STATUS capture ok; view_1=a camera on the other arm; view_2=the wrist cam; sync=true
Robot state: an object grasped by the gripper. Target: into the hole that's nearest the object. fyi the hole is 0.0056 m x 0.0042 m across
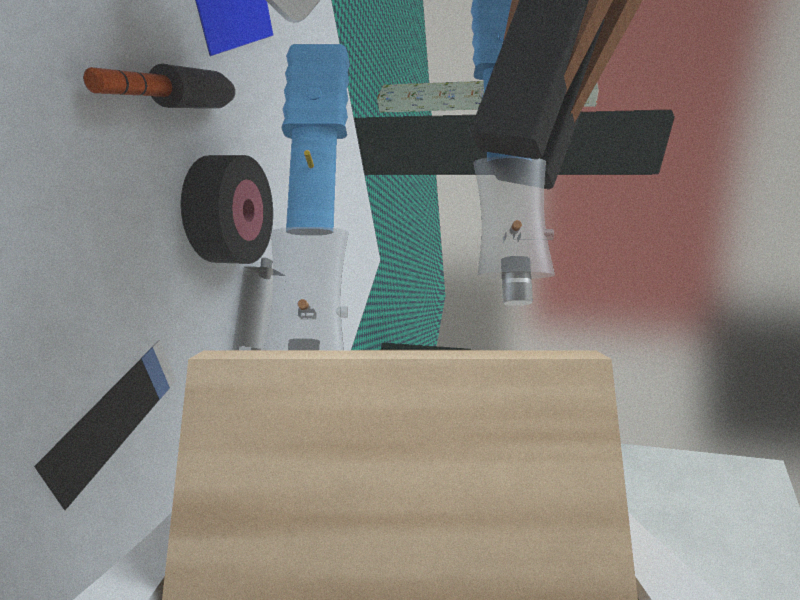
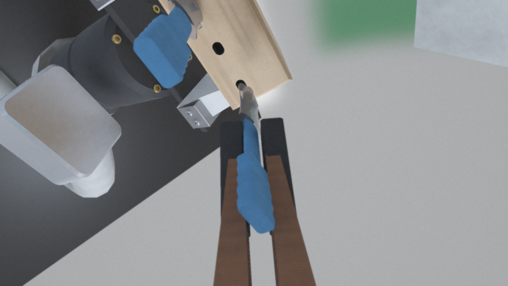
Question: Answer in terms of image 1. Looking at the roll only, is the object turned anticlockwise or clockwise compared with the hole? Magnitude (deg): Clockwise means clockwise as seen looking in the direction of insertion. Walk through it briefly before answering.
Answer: Across its leading end, its midline runs from [503, 303] to [532, 303]
Matched to the hole, that would run from [503, 303] to [532, 303]
So it's rolled about 0°
=> 0°
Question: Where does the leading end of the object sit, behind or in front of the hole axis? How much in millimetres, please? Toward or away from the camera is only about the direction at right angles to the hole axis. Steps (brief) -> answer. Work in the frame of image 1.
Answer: Image 1: leading end at [517, 303], hole at [528, 358]
Image 2: leading end at [248, 91], hole at [241, 85]
Let g be the gap along the axis, d the offset away from image 1's camera, and s the offset to the right in image 1
s ≈ -1.2 mm
In image 1 it looks 9.8 mm out along the axis: 0.99 g - 0.14 d = 9.8
In image 2 it looks 2.7 mm across the axis (right is positive): 0.97 d + 0.23 s = 2.7
Solving: g = 10.3 mm, d = 3.1 mm
=> 3.1 mm behind
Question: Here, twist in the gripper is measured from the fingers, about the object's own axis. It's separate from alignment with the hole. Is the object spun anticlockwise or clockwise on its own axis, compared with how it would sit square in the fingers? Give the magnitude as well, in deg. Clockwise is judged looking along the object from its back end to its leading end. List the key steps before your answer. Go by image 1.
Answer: Across its leading end, its midline runs from [503, 303] to [532, 303]
Square in the fingers, that would run from [503, 304] to [532, 301]
So it's rolled about 25° anticlockwise
=> 25° anticlockwise
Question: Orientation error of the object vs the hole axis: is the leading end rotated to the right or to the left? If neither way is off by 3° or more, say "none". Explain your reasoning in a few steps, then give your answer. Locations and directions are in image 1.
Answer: Leading end at [517, 303]
50 mm back along its center line: [503, 61]
If it were straight, that would be at [502, 63]
The difference has a component of 0.7 px to the right
At about 5.12 px/mm, that's 0.7 / 5.12 = 0.1 mm
Its back end leans asin(0.1 / 50) = 0° that way
=> none
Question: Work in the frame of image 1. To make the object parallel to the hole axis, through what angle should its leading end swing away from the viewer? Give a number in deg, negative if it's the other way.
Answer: -1
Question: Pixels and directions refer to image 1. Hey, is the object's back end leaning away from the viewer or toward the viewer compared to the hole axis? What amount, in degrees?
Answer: 1° toward
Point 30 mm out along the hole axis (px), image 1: [517, 193]
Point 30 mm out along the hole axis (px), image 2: [243, 120]
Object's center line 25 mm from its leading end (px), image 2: [250, 124]
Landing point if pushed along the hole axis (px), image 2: [247, 81]
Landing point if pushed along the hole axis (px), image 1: [521, 361]
